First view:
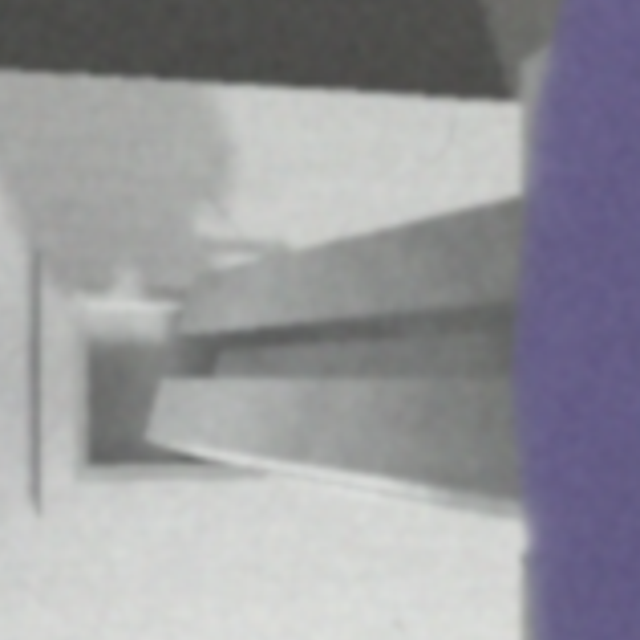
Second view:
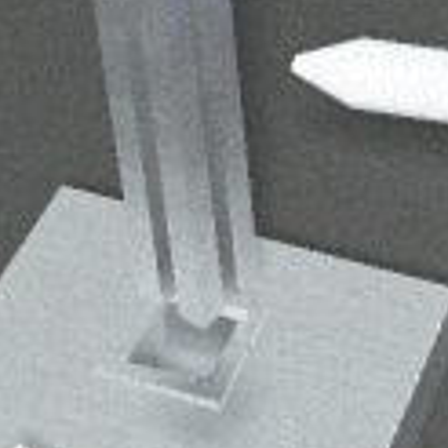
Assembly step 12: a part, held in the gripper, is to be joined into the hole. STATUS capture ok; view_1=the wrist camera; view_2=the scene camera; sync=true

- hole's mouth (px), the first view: [172, 383]
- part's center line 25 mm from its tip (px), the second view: [189, 210]
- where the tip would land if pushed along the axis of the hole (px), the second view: [202, 339]
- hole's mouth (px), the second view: [183, 334]
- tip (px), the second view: [199, 285]
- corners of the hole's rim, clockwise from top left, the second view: [162, 293], [238, 314], [205, 376], [127, 354]
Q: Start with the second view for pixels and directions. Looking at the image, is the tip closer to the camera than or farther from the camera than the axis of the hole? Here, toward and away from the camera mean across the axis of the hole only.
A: closer
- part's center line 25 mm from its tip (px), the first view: [300, 381]
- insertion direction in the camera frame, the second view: [-0.03, 0.79, 0.61]
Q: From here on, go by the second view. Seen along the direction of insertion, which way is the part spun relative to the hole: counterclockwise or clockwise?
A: It's spun clockwise.
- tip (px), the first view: [250, 381]
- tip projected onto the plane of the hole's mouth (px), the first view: [211, 383]
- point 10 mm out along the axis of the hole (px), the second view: [181, 306]
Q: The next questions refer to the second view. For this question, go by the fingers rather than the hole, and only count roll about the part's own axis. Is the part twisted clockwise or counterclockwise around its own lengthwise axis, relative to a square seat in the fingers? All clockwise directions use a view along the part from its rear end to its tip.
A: clockwise
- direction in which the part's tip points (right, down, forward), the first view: [-0.38, 0.00, 0.93]
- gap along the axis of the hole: 19.3 mm
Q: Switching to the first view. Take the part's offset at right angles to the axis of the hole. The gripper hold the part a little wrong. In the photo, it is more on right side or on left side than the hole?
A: Right side
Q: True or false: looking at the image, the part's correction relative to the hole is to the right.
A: False
